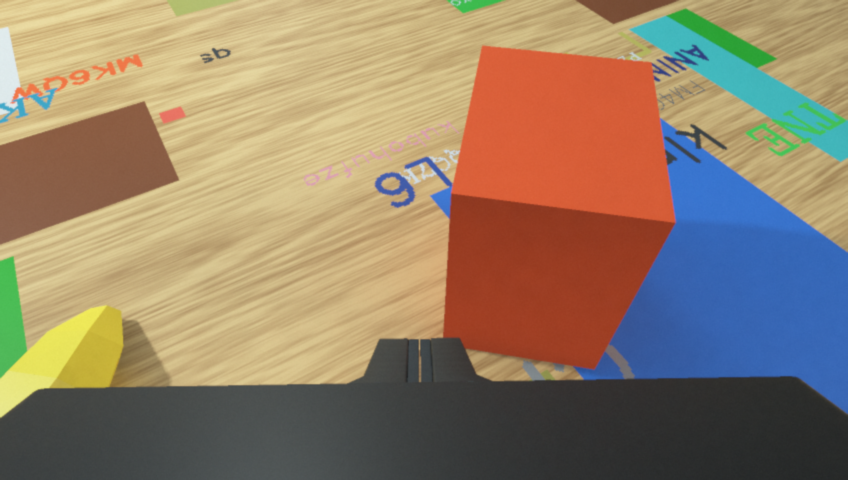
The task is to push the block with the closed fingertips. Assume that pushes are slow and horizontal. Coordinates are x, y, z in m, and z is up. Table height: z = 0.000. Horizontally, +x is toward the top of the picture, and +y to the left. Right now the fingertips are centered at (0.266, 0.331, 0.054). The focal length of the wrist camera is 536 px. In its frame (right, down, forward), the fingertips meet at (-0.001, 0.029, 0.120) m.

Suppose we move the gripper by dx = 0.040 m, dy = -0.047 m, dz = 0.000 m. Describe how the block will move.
It slides, and turns counterclockwise by about 20° (seen from above).

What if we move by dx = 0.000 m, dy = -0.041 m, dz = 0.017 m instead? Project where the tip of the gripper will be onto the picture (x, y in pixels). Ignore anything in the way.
(624, 329)

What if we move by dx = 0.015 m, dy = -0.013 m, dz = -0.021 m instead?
(470, 353)

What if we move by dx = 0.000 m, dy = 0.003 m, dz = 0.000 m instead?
(405, 368)

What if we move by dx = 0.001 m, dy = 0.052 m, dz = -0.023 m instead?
(218, 405)

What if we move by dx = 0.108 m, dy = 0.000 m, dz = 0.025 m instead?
(421, 16)

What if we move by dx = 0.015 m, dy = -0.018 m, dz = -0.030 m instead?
(483, 365)
